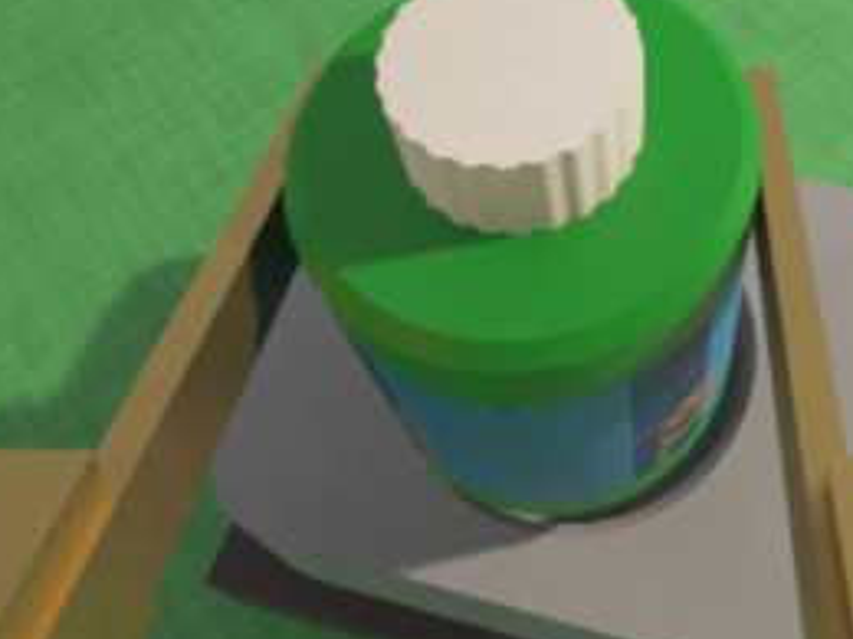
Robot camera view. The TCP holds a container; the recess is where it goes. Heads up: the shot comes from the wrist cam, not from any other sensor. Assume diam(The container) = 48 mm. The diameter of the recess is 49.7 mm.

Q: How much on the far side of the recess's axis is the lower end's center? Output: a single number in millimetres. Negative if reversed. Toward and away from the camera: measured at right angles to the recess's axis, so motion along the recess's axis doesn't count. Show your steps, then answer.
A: Lower end at (561, 335), recess at (578, 339)
Gap along the axis ≈ 6.5 mm
Pushed straight in, it lands at (564, 352)
Its miss has a component of 10.7 px closer to the camera
Scale that way ≈ 6.55 px/mm
Offset = 10.7 / 6.55 = 1.6 mm
=> -1.6
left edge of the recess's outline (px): (410, 372)
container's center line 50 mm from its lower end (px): (527, 151)
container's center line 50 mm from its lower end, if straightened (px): (528, 147)
